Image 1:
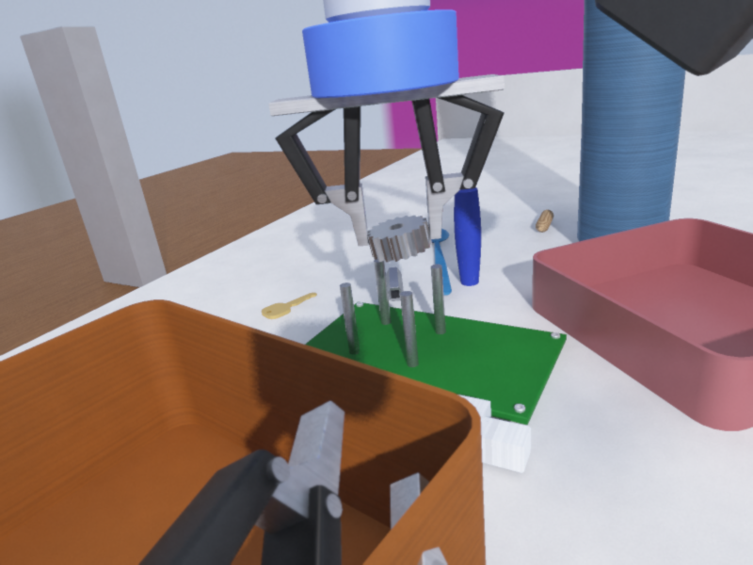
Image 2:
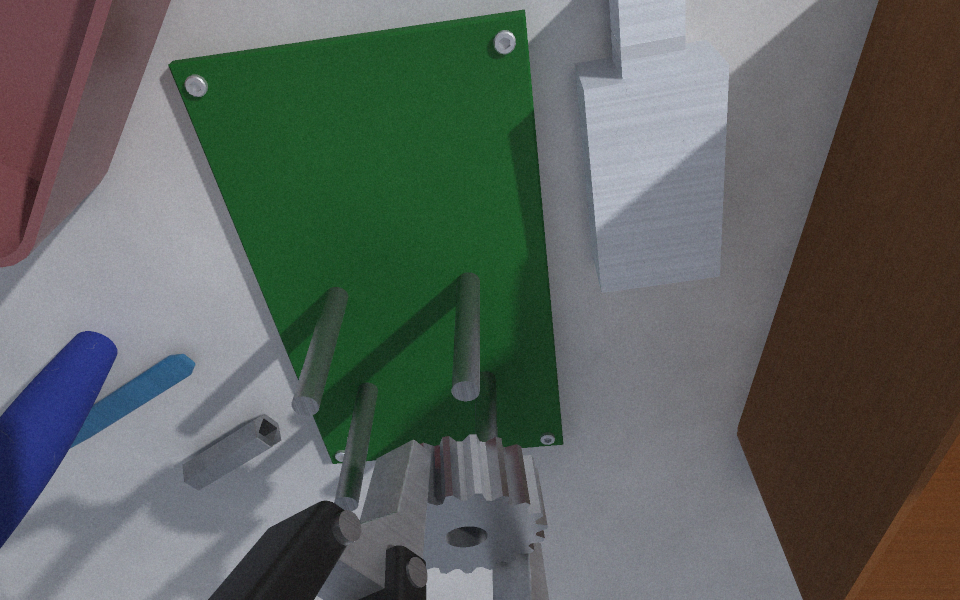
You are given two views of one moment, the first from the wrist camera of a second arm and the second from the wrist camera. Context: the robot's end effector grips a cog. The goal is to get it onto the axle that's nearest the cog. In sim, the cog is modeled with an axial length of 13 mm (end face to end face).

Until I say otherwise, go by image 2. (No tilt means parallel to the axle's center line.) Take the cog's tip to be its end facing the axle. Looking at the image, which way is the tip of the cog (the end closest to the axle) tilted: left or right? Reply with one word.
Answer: left

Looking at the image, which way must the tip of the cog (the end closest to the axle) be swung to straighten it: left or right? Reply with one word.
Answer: right

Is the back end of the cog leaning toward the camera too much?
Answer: No

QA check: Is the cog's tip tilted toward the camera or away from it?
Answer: The tip is tilted 6° toward the camera.
